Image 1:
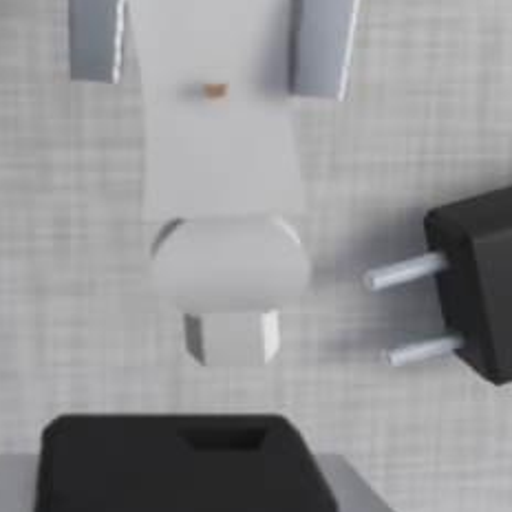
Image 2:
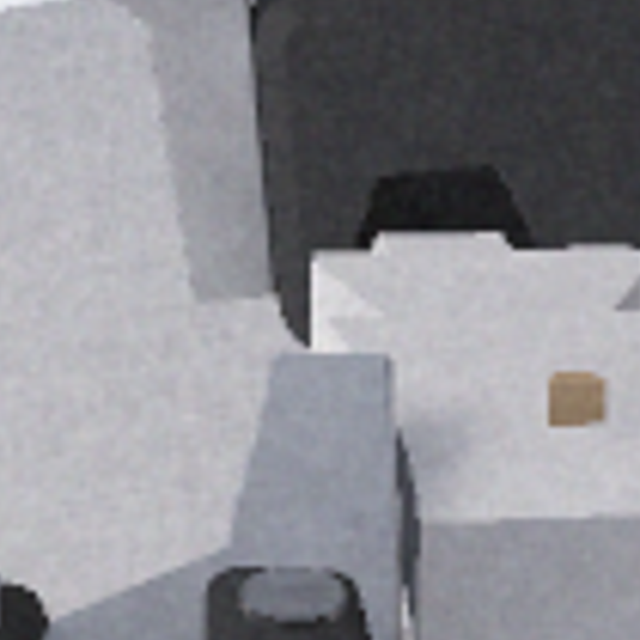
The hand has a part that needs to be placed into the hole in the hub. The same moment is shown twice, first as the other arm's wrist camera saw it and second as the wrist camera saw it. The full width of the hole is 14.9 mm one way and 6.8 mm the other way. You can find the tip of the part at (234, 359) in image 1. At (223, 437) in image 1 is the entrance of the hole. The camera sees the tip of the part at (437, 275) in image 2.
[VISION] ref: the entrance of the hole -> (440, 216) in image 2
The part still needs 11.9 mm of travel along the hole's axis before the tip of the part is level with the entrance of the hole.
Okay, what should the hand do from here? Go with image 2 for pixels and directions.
Tilt the part's rear end 5 deg left, pivoting on its leading end. Turn it 6 deg counterclockwise, as seen from its rear end. Move the part 1.7 mm right. Then push it straight in.
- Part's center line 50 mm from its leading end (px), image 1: (209, 27)
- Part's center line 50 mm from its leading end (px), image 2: (614, 548)
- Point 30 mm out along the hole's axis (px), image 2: (486, 342)
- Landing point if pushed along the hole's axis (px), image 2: (421, 229)
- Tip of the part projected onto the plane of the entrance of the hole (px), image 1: (232, 435)
